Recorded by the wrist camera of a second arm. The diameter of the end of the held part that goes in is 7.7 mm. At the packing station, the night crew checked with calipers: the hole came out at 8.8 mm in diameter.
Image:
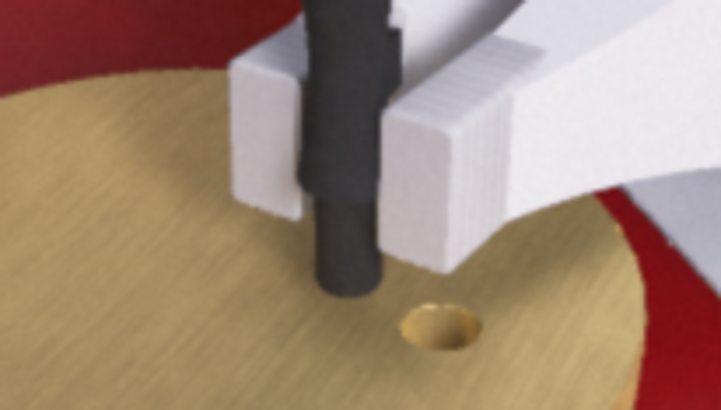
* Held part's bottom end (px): (349, 279)
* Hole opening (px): (441, 327)
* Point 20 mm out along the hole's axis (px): (448, 172)
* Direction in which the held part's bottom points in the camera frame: [-0.02, 0.83, 0.56]
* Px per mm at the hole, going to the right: 9.0
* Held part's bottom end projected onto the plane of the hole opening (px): (349, 291)
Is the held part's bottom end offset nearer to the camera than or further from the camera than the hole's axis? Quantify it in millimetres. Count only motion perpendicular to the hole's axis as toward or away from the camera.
Further, 7 mm
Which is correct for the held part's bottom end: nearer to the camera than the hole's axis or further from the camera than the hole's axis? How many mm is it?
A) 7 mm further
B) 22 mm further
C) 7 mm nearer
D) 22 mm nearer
A
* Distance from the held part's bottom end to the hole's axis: 12 mm
